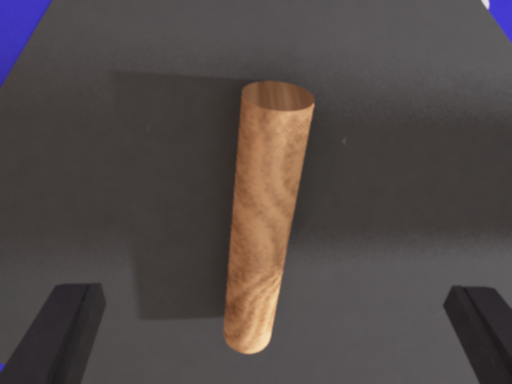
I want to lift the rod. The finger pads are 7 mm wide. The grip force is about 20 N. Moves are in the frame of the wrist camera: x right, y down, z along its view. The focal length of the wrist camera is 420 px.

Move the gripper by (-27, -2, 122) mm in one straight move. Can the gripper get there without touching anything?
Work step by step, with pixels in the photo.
Path of the gripper's tip: (278, 293) to (214, 232)
Height above the table: 89 mm to -11 mm
After 112 mm, a finger hits the table at (134, 230).
Answer: No.
